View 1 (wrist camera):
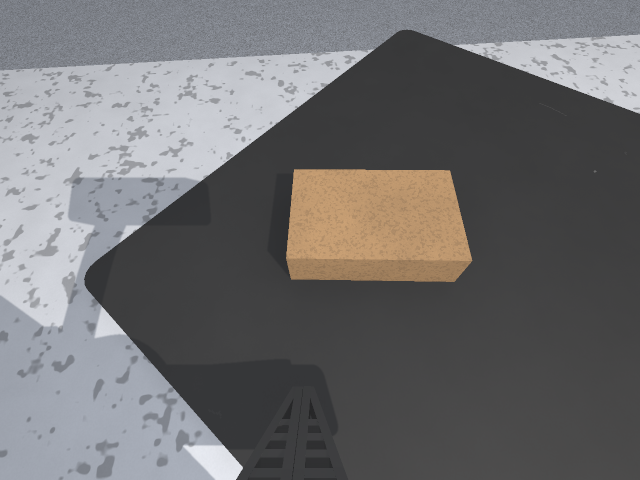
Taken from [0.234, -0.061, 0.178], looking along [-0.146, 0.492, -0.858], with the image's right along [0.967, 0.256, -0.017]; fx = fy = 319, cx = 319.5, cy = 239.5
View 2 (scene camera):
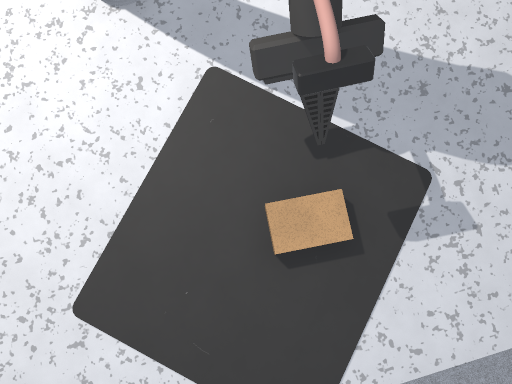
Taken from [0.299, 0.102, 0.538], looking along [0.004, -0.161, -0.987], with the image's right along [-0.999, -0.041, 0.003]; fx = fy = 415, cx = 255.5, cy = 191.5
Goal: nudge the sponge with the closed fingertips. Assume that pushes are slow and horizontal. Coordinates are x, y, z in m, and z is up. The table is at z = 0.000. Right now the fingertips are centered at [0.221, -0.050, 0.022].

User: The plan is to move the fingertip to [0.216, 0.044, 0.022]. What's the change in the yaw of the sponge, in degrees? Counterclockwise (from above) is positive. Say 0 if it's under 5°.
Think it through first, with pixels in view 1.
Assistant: The push goes from [303, 392] to [341, 220].
In view 1, it goes mostly up.
The center of mass is at [371, 223]. Projected to the push's height, it's at [373, 216].
The push's line passes left of the center of mass.
Pushing up, left of the center of mass, turns it clockwise.
Answer: -17
